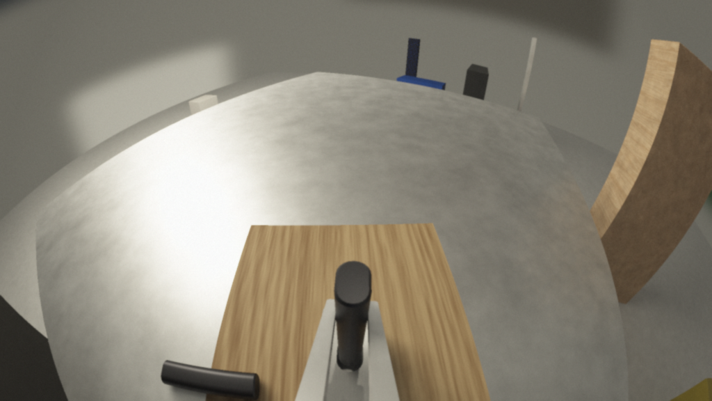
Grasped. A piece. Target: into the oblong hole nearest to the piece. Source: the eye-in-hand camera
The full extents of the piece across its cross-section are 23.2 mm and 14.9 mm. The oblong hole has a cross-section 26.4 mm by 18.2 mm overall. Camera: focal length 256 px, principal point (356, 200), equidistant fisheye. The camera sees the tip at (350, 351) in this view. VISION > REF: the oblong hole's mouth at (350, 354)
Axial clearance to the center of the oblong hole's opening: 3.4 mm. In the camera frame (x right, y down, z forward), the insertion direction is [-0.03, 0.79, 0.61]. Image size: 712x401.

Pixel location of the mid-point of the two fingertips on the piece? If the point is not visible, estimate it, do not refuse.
(352, 303)
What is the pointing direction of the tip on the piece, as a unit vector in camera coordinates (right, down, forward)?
[-0.03, 0.79, 0.61]
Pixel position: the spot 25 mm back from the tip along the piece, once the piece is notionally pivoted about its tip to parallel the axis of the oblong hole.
(350, 338)
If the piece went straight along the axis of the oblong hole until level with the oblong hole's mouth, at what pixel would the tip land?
(350, 352)
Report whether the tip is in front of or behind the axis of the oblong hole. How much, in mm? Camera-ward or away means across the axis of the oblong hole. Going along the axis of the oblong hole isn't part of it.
1.3 mm behind
